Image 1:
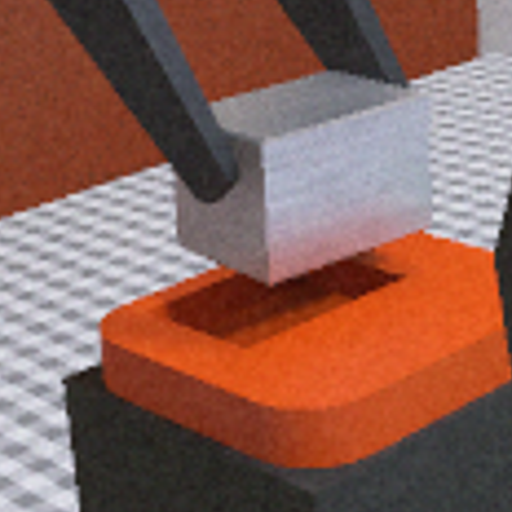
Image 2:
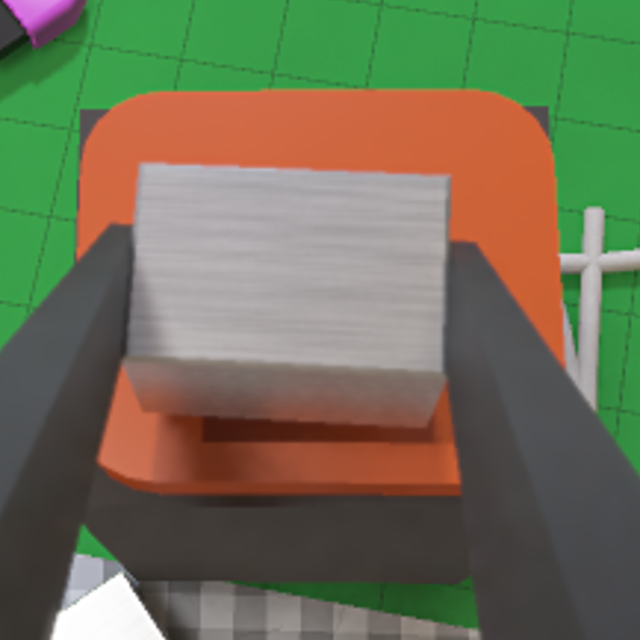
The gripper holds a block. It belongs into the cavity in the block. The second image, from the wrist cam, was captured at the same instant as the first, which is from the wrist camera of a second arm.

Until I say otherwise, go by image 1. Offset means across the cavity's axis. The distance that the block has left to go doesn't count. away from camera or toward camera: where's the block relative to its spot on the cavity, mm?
away from camera, 5 mm

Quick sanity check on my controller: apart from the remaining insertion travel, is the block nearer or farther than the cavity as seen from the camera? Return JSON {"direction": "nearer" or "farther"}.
{"direction": "farther"}

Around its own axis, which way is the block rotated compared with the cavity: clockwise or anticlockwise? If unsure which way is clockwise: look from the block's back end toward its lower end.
clockwise

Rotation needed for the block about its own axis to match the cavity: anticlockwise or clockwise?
anticlockwise

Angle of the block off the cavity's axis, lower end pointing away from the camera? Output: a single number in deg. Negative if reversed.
0.6
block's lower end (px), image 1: (305, 239)
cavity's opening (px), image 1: (276, 293)
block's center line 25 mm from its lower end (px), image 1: (299, 105)
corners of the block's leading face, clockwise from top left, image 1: (183, 249), (336, 198), (427, 229), (270, 286)
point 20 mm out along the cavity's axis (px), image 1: (267, 188)
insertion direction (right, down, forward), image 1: [0.10, 0.95, 0.29]
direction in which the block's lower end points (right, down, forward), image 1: [0.07, 0.95, 0.30]
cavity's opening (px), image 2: (339, 351)
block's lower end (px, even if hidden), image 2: (288, 331)
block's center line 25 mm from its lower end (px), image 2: (288, 267)
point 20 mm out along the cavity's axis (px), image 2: (348, 310)
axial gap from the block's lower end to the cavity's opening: 8 mm
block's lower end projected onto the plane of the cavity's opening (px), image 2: (287, 347)
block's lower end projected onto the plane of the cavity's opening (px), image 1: (309, 281)
